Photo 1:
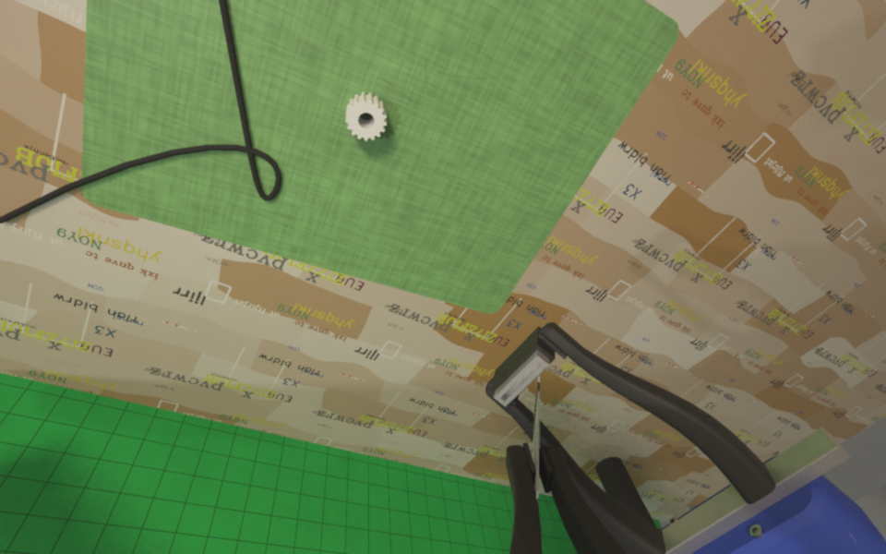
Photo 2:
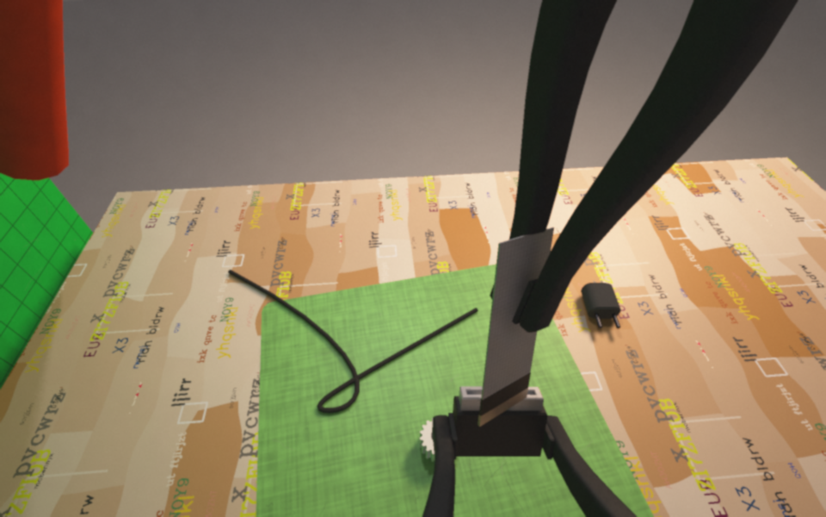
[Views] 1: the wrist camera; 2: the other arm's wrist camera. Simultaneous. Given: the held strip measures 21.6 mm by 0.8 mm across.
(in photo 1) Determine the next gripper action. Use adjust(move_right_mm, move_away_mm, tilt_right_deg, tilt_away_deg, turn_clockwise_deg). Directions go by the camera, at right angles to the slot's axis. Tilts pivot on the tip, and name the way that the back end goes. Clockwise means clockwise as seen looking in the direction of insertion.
adjust(-6.9, -6.5, -2, -1, 36)

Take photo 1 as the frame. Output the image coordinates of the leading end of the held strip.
[536, 399]

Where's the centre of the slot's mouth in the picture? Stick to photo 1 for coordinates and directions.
[520, 382]

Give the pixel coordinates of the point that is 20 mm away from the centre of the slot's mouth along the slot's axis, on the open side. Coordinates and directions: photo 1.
[516, 411]

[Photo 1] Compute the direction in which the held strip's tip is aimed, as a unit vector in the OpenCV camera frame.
[0.20, -0.33, 0.92]

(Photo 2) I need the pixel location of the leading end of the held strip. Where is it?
[503, 410]

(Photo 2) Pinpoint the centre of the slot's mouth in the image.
[501, 392]

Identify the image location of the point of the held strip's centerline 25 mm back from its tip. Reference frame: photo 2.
[512, 343]

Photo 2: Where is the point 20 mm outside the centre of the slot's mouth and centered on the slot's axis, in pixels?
[507, 340]

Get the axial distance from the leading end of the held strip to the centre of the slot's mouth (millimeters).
0.4

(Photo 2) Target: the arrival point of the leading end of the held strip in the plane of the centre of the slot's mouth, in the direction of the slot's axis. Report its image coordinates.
[503, 411]

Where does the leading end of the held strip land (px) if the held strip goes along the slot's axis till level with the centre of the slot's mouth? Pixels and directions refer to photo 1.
[536, 399]
